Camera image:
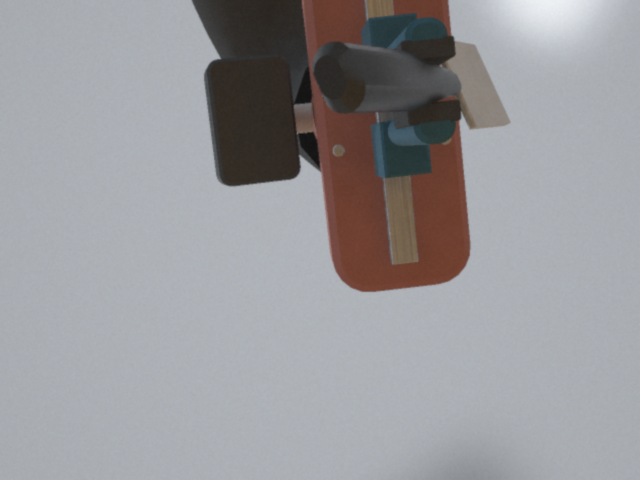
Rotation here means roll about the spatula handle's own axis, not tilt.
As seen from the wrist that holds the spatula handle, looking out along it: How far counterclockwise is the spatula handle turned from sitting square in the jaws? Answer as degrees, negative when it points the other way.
-20
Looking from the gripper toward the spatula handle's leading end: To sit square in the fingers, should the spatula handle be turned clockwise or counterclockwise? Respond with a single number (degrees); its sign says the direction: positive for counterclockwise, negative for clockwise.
20
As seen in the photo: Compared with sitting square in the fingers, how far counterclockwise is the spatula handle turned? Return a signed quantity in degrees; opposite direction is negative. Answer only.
20
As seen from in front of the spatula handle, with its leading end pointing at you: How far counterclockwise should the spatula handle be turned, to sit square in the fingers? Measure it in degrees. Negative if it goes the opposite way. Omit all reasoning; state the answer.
-20
